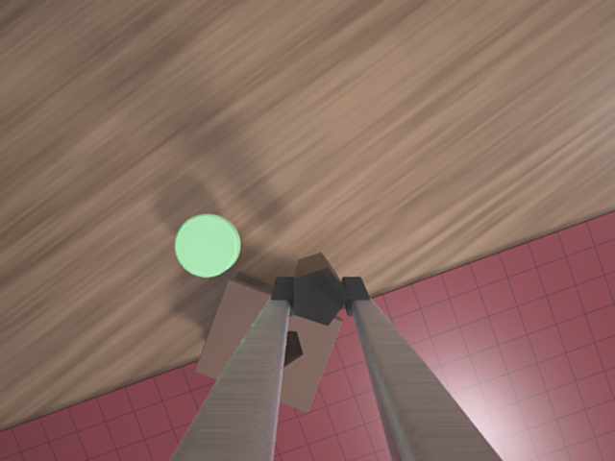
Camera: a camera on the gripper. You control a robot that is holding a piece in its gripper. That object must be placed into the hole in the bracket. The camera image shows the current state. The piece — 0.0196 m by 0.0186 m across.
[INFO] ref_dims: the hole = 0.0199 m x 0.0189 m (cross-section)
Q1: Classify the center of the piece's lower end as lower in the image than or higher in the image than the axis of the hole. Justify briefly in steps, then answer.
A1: Leading end at (315, 271), hole at (283, 347)
Gap along the axis ≈ 1.5 mm
Pushed straight in, it lands at (314, 271)
Its miss has a component of 76.0 px up in the image
Scale that way ≈ 1.98 px/mm
Offset = 76.0 / 1.98 = 38.4 mm
Answer: Higher

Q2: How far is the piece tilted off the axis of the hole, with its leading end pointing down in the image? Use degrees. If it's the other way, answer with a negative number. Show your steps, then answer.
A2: Leading end at (315, 271)
50 mm back along its center line: (318, 292)
If it were straight, that would be at (318, 293)
The difference has a component of 0.6 px up in the image
At about 2.83 px/mm, that's 0.6 / 2.83 = 0.2 mm
Its rear end leans asin(0.2 / 50) = 0° that way
Answer: 0

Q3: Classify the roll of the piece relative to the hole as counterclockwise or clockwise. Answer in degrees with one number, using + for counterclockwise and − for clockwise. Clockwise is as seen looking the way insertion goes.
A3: 20

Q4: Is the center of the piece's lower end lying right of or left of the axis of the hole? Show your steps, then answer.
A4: Leading end at (315, 271), hole at (283, 347)
Gap along the axis ≈ 1.5 mm
Pushed straight in, it lands at (314, 271)
Its miss has a component of 31.1 px right
Scale that way ≈ 2.0 px/mm
Offset = 31.1 / 2.0 = 15.6 mm
Answer: Right
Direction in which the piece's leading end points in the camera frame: [0.00, -0.03, 1.00]
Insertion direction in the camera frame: [0.00, -0.03, 1.00]
